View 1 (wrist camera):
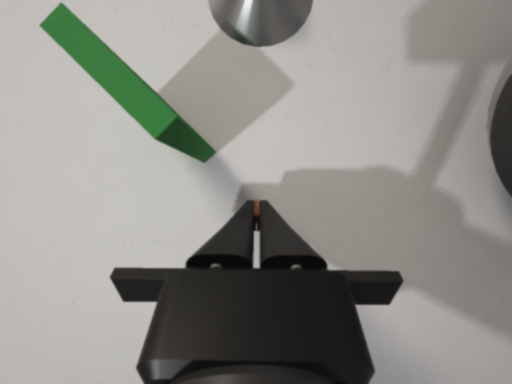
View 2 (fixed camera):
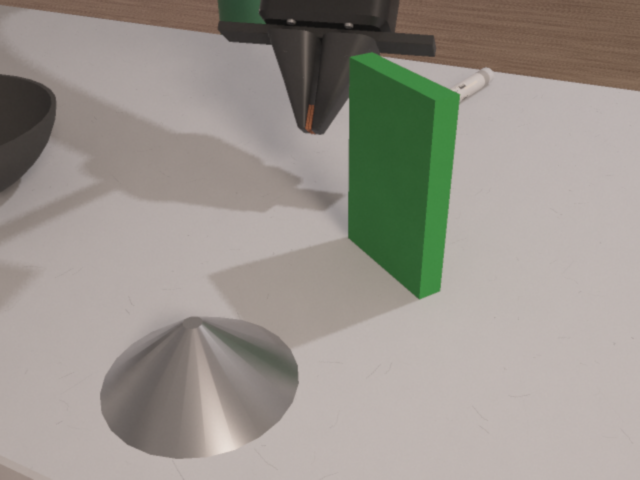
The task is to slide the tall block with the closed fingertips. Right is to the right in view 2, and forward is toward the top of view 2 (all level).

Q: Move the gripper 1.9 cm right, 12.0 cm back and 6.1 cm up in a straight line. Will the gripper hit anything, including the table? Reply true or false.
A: true
